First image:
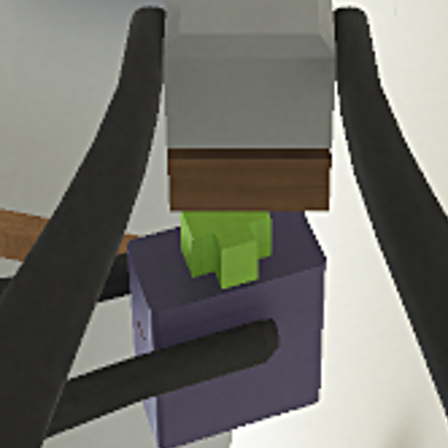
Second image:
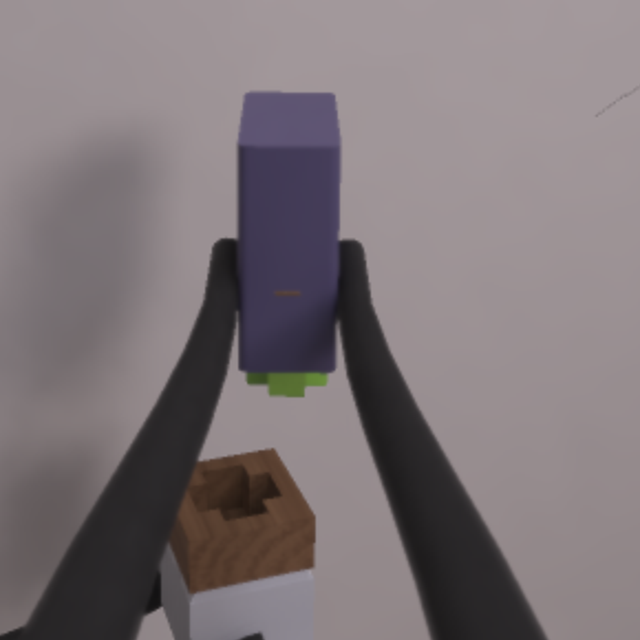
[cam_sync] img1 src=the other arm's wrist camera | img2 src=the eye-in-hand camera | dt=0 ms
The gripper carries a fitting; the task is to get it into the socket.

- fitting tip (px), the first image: (225, 214)
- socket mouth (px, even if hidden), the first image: (249, 152)
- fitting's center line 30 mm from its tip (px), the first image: (227, 365)
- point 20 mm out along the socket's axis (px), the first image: (249, 268)
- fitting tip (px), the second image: (286, 377)
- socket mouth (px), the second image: (234, 491)
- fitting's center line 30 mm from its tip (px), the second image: (289, 159)
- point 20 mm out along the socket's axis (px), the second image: (233, 359)
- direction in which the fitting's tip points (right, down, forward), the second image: [-0.01, 0.96, 0.29]
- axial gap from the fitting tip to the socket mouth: 17.8 mm
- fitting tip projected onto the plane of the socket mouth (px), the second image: (285, 495)
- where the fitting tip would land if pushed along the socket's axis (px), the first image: (224, 111)
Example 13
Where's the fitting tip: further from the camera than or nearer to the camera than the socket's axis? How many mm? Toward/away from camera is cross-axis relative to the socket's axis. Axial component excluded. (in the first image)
further, 6.4 mm
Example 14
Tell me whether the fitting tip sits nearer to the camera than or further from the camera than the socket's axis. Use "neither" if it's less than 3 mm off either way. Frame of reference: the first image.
further
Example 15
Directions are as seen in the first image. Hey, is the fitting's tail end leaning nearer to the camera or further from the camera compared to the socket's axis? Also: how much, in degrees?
0.0°
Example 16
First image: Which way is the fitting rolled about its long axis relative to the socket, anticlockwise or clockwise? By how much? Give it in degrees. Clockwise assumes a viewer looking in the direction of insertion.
clockwise, 19.3°
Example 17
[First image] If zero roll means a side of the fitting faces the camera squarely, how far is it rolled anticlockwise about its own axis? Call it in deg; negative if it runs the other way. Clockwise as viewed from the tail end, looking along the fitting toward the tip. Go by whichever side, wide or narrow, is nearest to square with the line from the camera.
-17.9
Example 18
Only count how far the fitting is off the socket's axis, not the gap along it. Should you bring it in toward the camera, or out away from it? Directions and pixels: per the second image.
Out away from it
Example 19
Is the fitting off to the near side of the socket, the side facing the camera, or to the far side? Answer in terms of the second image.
near
